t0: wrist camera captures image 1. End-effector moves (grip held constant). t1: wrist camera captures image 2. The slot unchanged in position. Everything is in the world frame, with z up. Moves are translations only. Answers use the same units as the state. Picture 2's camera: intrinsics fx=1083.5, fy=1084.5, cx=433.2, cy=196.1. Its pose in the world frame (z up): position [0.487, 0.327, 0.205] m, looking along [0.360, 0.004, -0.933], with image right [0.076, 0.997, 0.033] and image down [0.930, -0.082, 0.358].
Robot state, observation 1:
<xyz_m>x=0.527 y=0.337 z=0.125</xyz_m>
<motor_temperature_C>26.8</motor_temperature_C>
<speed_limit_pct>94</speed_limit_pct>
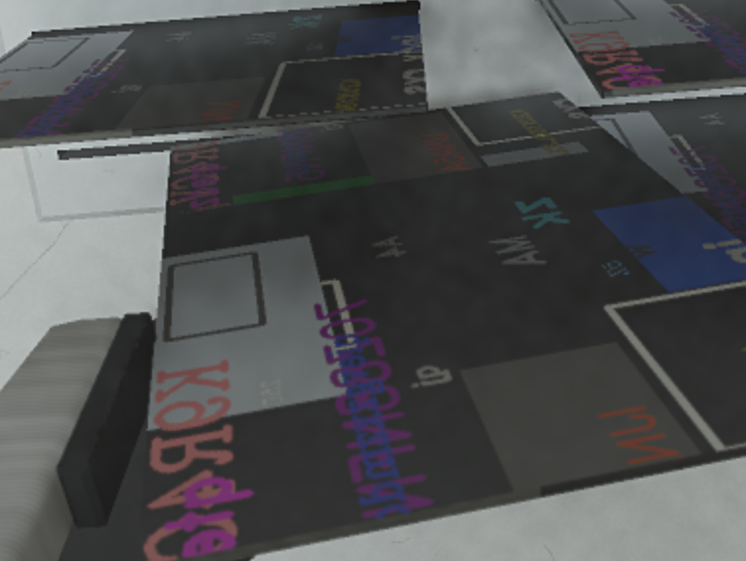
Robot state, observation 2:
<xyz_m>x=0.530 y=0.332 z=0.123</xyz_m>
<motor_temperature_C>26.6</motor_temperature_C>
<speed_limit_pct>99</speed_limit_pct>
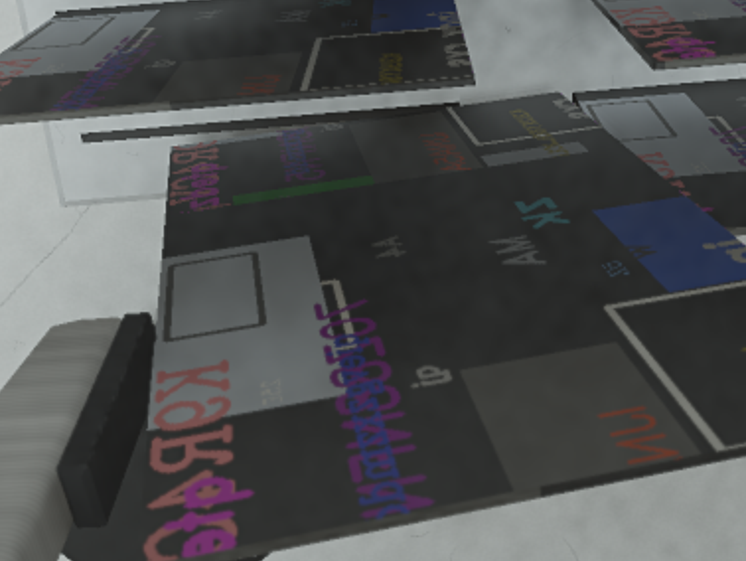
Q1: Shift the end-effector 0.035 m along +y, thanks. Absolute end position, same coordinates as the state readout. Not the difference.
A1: x=0.530 y=0.367 z=0.123
